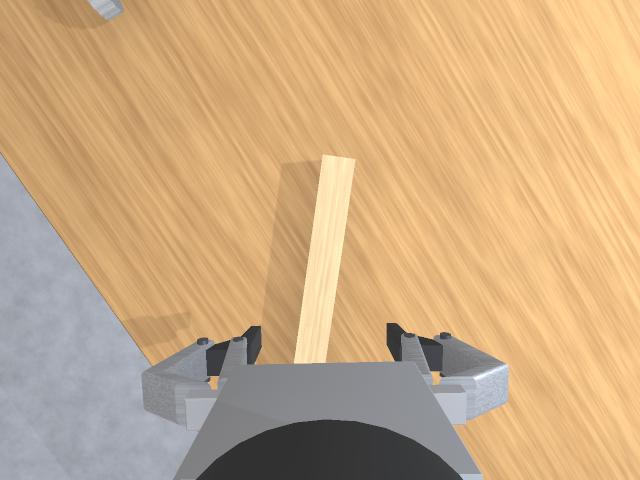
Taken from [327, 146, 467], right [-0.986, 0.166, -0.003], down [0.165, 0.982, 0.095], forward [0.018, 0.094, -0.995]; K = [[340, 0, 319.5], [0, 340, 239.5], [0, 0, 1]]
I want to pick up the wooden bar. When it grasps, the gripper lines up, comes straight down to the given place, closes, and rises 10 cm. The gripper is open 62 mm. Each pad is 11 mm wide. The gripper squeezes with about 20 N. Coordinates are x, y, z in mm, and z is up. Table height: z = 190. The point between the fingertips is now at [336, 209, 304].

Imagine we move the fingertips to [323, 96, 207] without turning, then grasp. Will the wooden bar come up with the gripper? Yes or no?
No

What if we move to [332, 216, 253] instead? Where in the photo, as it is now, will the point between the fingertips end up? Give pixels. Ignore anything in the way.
[330, 315]

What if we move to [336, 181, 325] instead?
[313, 290]

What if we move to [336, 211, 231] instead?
[323, 299]

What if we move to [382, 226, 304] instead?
[239, 382]

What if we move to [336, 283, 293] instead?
[345, 456]

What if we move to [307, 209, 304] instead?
[381, 325]

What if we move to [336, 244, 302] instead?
[335, 399]
